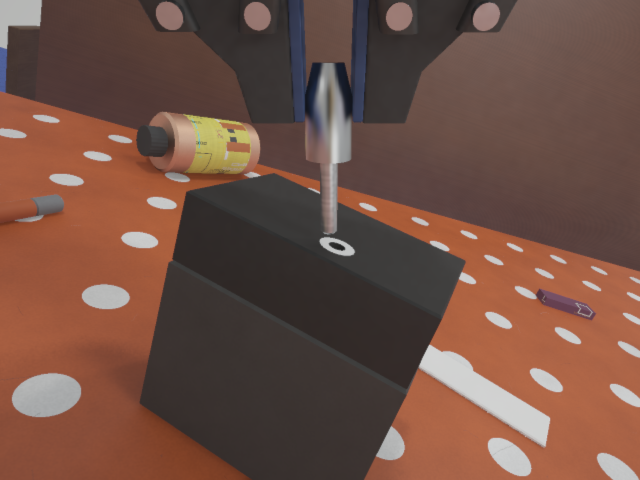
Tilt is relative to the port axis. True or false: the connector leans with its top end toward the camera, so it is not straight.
True

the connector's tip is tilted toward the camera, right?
no

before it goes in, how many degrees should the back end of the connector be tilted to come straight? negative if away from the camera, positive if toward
-2.8°

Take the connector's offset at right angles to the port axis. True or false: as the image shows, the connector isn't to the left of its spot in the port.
False

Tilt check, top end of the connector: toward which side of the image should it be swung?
Right

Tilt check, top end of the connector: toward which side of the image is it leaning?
Left

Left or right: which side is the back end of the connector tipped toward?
Left
